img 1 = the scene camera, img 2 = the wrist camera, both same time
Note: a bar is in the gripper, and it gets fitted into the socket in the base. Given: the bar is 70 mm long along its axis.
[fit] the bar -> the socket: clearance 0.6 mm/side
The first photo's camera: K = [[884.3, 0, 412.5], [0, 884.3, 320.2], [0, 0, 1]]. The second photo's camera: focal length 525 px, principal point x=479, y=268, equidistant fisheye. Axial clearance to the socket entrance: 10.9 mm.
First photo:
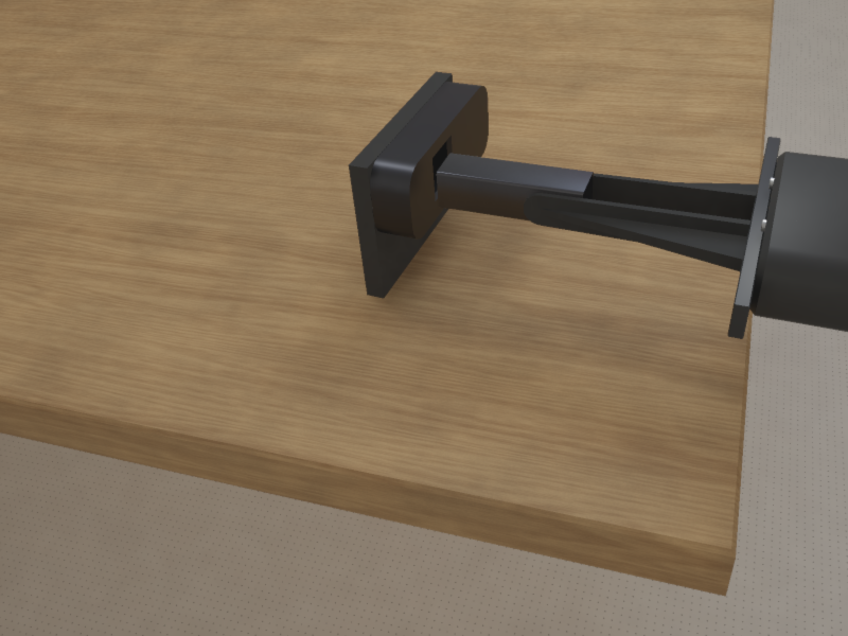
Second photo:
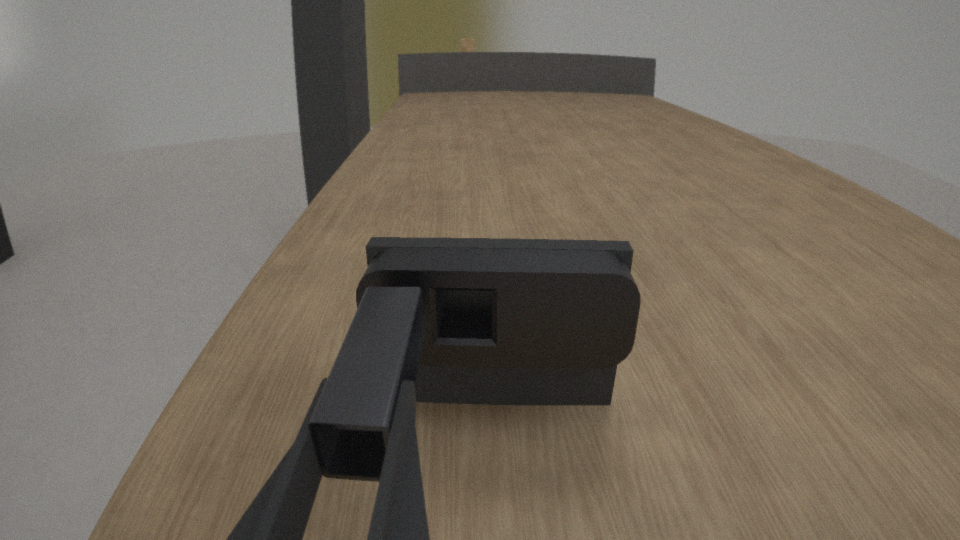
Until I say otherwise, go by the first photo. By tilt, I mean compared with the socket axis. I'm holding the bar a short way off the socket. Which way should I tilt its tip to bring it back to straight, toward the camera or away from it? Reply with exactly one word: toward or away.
away

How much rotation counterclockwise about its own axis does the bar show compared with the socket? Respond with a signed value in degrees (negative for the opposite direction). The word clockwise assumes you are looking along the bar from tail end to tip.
0

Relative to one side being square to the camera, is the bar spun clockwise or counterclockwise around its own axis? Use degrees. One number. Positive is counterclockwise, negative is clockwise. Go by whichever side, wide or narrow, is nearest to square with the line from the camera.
33

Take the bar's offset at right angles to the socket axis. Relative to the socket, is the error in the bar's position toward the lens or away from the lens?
Toward the lens

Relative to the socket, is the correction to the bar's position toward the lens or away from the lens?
Away from the lens

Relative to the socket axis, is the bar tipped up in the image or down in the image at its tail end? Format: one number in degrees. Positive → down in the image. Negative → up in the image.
-1

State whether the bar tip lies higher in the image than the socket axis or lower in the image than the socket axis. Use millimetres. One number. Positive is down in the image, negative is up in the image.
5.7
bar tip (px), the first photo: x=444, y=180
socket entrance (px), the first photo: x=443, y=168
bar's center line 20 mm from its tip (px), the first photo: x=483, y=185
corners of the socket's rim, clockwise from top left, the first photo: x=450, y=140, x=452, y=175, x=436, y=196, x=434, y=159
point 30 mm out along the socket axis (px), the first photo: x=498, y=176
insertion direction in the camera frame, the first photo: [-0.91, -0.21, 0.36]
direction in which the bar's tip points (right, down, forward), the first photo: [-0.92, -0.19, 0.33]
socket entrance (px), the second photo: x=463, y=317
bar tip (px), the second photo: x=395, y=311
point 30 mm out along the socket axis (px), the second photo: x=456, y=364
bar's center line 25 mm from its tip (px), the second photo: x=383, y=351
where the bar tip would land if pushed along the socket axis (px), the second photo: x=401, y=297
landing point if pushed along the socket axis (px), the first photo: x=424, y=176

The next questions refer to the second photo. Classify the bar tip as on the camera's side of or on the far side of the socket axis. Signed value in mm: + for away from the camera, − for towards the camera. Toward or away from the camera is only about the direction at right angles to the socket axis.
-1.6

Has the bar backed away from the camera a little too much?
No
